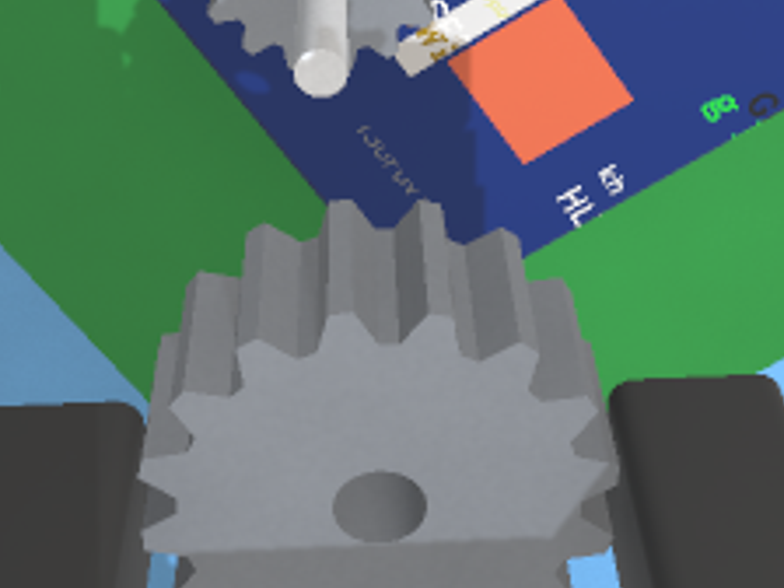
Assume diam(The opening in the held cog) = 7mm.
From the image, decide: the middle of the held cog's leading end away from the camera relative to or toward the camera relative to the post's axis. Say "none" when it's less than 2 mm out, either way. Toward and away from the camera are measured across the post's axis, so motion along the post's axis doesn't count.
none

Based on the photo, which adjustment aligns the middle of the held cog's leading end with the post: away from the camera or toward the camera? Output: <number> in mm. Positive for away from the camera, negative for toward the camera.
-1
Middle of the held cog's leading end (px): (375, 381)
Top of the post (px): (320, 73)
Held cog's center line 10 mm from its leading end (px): (378, 468)
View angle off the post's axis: 28.2°
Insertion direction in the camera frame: [-0.04, -0.40, 0.92]
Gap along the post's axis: 53 mm
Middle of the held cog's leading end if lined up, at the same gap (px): (314, 376)
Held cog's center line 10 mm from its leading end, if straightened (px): (378, 466)
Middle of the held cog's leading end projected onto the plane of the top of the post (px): (365, 77)
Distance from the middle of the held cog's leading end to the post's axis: 5 mm
